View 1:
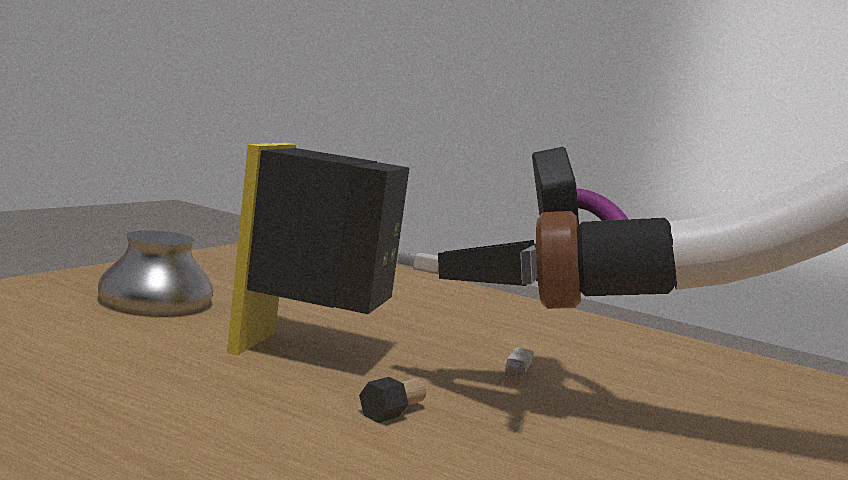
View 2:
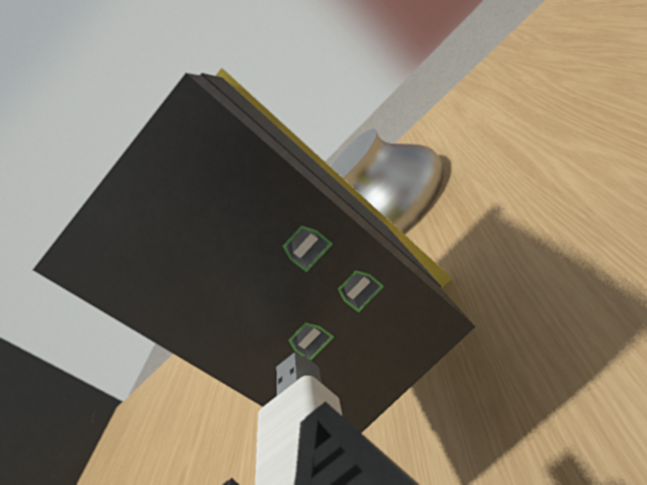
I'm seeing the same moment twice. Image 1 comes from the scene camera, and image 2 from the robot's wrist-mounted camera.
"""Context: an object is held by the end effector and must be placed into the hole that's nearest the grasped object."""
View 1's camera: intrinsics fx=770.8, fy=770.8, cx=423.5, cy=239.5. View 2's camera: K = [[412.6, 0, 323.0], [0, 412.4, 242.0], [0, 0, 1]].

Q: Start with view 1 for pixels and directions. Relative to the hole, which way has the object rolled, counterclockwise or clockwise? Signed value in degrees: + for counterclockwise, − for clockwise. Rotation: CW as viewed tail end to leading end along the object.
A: -6

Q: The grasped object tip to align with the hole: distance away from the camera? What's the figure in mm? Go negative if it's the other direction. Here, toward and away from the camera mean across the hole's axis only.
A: 4

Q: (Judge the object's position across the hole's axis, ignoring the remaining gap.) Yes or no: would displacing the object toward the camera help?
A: No

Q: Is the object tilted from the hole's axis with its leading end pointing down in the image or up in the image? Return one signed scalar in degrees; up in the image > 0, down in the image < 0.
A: 0

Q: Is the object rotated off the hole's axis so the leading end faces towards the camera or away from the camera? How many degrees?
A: away, 3°

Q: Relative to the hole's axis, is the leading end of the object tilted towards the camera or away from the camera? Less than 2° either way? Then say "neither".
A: away

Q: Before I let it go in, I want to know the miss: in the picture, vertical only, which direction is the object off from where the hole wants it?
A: Up
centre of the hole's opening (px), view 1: (385, 258)
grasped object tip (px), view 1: (400, 257)
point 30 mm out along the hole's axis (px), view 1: (427, 266)
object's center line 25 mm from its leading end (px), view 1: (435, 264)
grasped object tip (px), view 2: (296, 367)
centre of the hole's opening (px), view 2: (309, 340)
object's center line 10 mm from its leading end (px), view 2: (298, 398)
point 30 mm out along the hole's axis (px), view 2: (326, 428)
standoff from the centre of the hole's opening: 11 mm
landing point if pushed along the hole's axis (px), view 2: (292, 341)
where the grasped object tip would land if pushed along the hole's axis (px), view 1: (384, 254)
